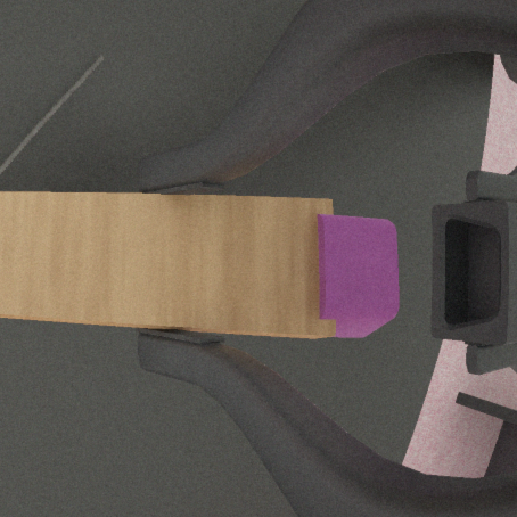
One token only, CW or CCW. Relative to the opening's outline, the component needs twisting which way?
CW
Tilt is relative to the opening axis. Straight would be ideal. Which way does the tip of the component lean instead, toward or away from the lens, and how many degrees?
Toward the lens, 22°
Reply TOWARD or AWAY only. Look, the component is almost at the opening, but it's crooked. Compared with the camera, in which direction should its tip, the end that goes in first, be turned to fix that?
AWAY
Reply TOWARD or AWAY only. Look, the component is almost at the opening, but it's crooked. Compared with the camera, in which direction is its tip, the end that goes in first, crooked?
TOWARD
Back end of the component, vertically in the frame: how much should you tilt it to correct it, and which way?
3°, down
